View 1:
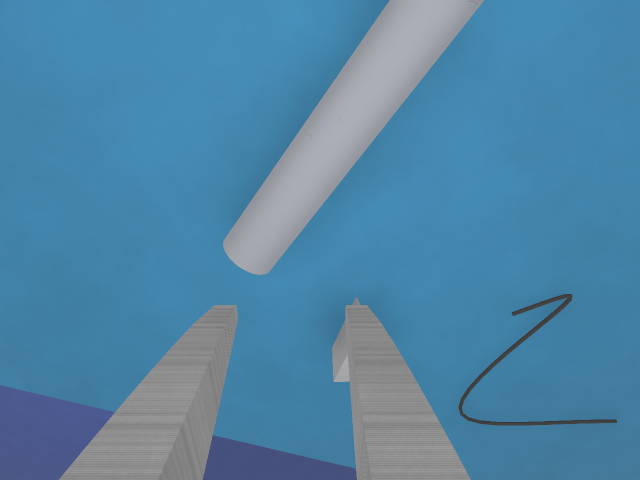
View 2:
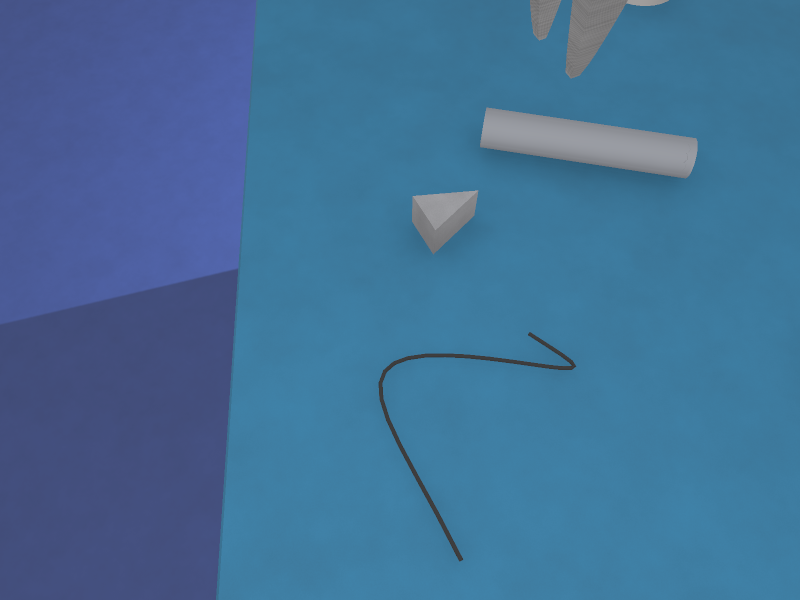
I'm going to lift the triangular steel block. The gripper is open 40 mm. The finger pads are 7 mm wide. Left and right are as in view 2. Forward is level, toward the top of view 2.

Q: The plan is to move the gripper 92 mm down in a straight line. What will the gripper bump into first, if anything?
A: The plastic rod
